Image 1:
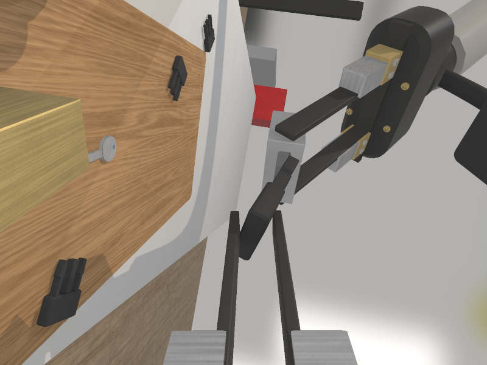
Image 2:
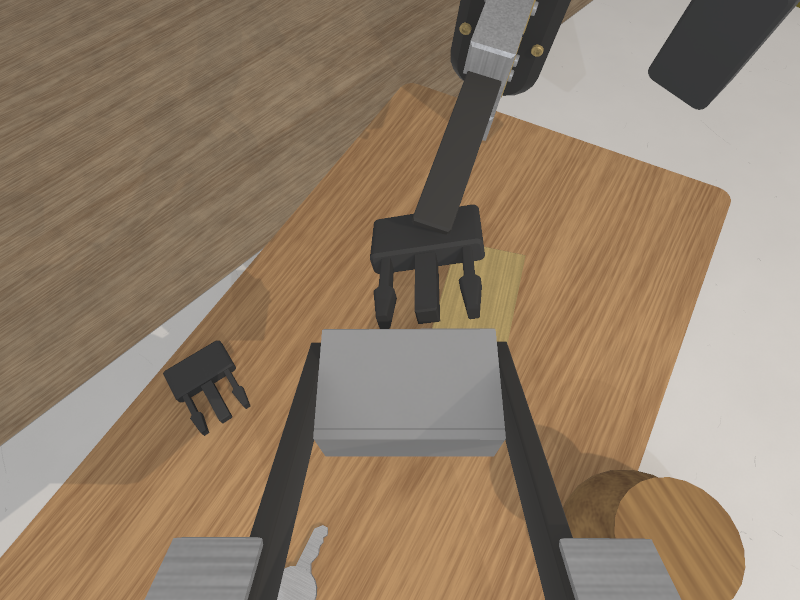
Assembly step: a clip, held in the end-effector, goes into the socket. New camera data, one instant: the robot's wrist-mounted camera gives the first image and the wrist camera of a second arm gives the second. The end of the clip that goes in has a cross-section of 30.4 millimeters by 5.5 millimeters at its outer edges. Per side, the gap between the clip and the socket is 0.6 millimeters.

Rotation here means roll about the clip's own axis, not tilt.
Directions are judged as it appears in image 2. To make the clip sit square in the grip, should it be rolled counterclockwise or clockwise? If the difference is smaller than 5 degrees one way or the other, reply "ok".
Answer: Clockwise

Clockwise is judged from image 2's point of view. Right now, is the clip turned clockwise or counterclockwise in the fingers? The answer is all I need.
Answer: Counterclockwise

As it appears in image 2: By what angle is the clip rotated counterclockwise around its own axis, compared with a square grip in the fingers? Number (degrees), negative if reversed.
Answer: 17

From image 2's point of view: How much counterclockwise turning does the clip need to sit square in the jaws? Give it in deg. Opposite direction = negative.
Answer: -17
